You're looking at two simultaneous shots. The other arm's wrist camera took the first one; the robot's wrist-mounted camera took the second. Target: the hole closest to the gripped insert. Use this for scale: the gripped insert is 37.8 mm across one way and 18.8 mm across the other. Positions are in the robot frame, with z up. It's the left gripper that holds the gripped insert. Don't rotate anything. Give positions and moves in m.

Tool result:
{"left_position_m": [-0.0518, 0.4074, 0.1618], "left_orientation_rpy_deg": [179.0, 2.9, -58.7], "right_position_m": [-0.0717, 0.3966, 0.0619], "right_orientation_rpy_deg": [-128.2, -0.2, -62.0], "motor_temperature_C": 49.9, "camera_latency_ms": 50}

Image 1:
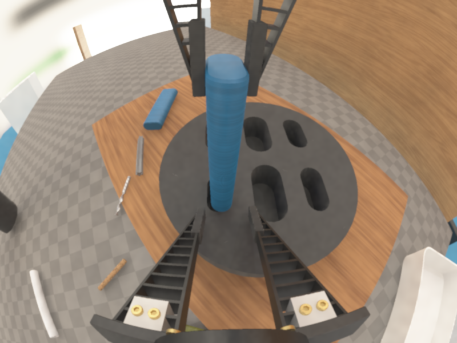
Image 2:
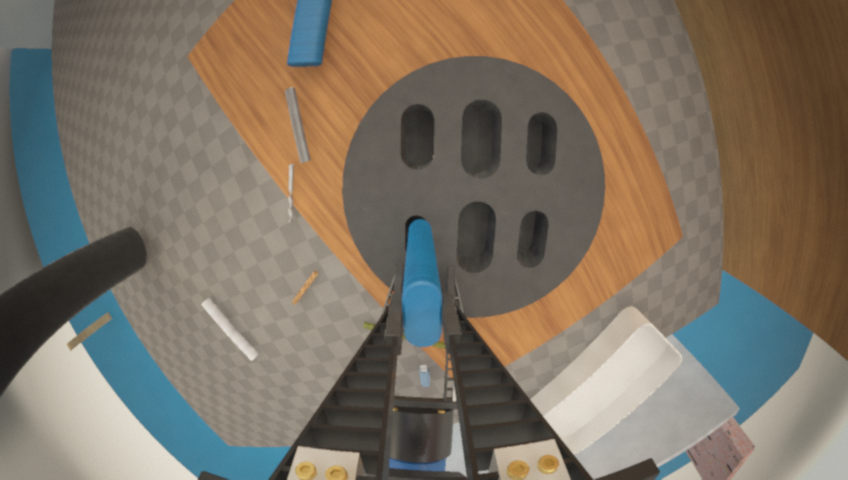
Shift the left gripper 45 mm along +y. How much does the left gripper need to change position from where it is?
[0.0000, 0.0450, 0.0000]
